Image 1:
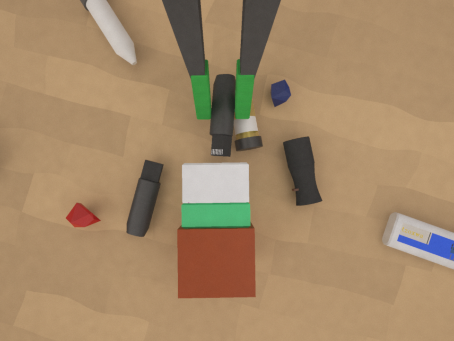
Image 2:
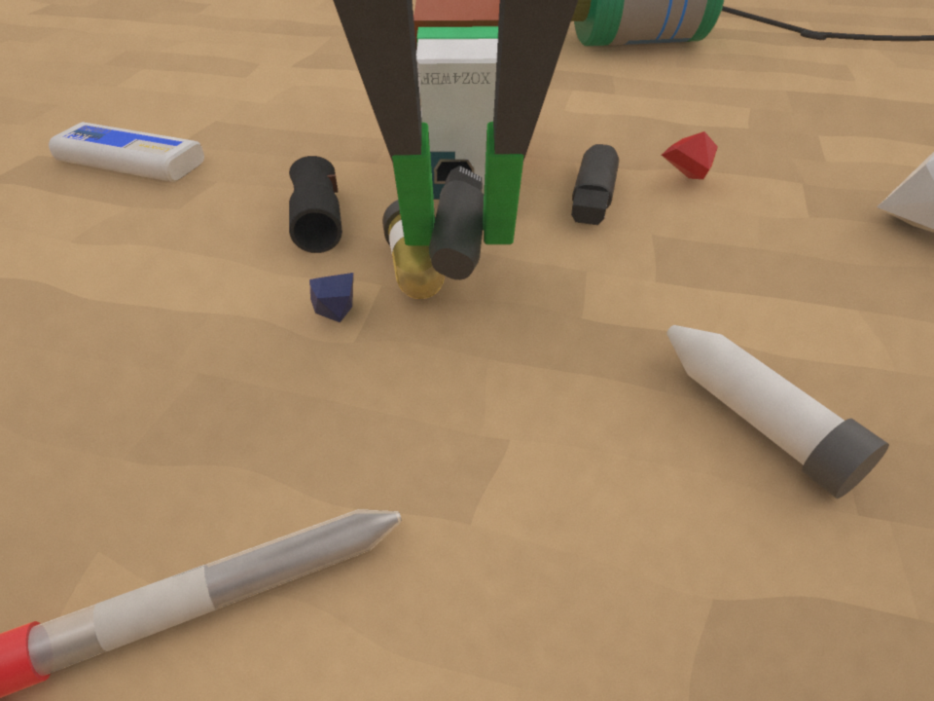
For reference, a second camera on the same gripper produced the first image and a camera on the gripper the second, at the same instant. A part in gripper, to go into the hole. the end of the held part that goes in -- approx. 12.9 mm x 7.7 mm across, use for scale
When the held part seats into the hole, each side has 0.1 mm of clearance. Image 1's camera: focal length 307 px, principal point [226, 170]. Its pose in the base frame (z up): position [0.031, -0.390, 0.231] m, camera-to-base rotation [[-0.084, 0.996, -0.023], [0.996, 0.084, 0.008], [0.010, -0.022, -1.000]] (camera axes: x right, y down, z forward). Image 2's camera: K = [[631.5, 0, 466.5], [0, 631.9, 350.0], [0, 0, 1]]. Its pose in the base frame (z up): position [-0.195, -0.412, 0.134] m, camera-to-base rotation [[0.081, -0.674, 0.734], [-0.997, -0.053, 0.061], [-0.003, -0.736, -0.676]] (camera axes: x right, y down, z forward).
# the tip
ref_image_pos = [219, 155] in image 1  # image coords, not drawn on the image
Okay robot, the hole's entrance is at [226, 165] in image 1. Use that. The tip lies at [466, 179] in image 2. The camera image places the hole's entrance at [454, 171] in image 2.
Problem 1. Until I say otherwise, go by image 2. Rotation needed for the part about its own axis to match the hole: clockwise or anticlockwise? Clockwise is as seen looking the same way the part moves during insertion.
anticlockwise

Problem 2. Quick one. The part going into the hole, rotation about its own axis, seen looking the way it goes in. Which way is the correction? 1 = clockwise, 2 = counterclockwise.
2
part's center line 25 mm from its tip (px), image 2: [460, 214]

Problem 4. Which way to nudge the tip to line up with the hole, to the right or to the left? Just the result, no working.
left

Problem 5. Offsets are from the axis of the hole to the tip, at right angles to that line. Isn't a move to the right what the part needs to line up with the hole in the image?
No
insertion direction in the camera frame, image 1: [0.01, 1.00, -0.02]

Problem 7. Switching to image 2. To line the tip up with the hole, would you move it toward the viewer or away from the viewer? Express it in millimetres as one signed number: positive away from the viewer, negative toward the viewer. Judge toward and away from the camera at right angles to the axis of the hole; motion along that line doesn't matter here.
0.0
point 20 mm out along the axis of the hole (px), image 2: [454, 198]
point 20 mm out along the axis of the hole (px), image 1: [225, 135]
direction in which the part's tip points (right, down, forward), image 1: [-0.08, 1.00, -0.02]

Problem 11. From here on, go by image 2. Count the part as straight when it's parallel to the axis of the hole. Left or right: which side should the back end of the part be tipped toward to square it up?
Right

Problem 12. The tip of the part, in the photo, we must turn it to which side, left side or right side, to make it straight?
left
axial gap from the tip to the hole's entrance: 6.6 mm
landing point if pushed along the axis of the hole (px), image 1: [219, 165]
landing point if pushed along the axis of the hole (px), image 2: [465, 171]
